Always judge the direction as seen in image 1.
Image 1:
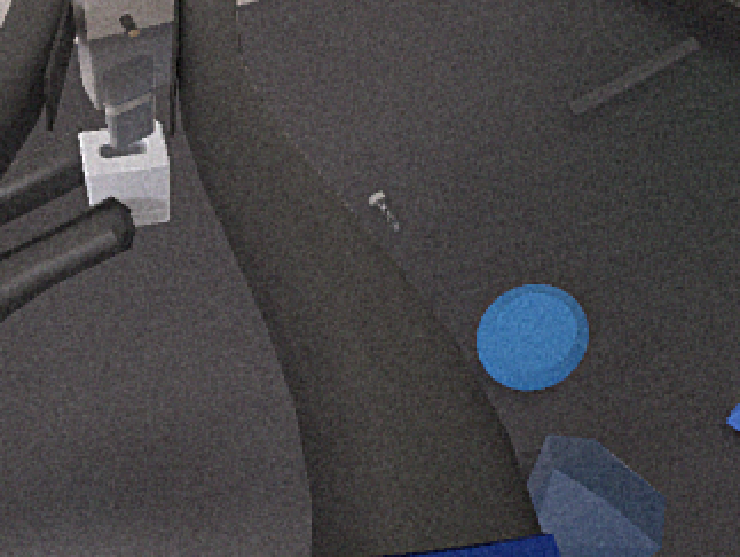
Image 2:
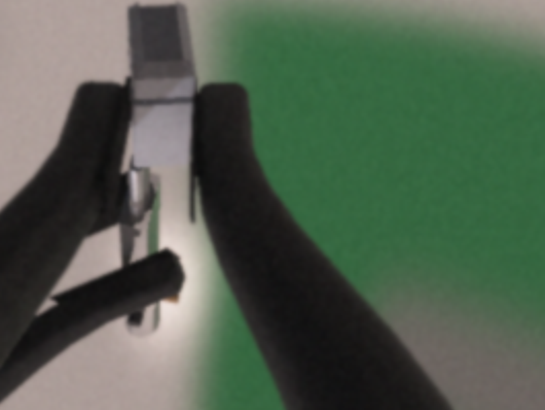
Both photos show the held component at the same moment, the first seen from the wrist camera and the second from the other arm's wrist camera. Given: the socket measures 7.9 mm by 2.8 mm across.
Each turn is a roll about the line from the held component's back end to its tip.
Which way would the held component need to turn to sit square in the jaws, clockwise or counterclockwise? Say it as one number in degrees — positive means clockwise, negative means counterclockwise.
30
